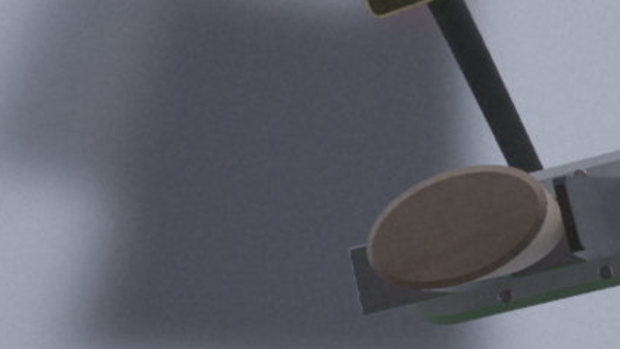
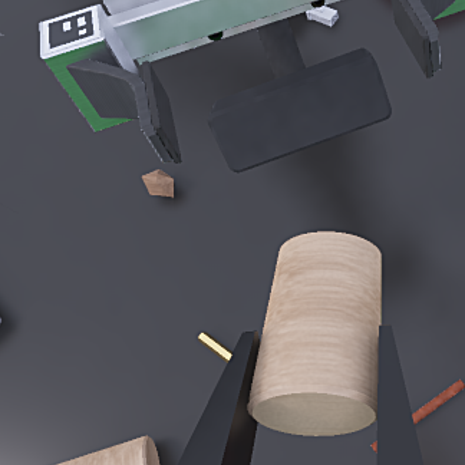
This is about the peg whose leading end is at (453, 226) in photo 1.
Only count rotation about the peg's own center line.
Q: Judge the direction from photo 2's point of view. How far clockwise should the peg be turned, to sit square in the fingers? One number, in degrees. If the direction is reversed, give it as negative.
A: -6
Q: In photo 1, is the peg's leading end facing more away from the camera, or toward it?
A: toward
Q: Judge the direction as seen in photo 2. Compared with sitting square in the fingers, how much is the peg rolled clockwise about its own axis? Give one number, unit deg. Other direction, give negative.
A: 6
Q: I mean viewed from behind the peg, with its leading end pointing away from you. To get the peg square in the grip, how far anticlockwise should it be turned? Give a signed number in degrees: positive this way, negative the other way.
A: 6
